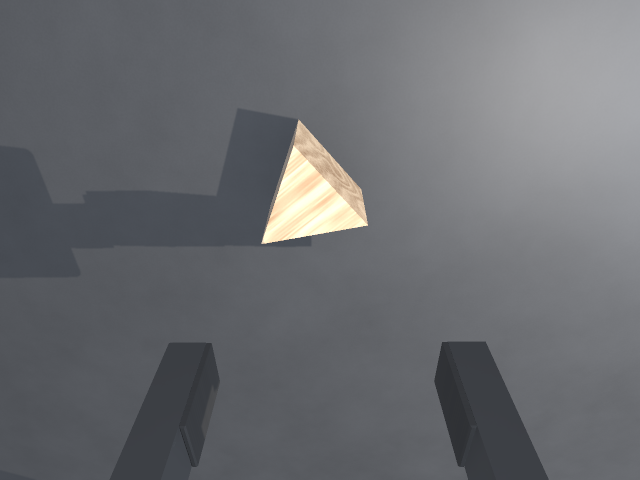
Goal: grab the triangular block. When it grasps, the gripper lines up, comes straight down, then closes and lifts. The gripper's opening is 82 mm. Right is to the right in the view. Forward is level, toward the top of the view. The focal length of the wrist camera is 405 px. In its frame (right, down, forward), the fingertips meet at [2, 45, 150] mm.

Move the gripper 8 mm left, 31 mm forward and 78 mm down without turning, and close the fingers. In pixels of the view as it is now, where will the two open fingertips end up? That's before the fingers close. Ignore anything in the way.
[228, 194] and [394, 193]

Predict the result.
It's held firmly, and lifts cleanly.

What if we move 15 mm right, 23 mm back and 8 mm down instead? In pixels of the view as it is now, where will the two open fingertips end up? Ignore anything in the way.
[263, 385] and [459, 385]

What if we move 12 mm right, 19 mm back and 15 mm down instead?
[257, 365] and [450, 364]

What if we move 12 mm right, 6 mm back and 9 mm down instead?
[254, 356] and [460, 355]

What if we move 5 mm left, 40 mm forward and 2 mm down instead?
[184, 272] and [438, 270]

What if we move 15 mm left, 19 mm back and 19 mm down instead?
[197, 358] and [385, 357]

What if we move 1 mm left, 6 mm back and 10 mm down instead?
[222, 353] and [427, 352]
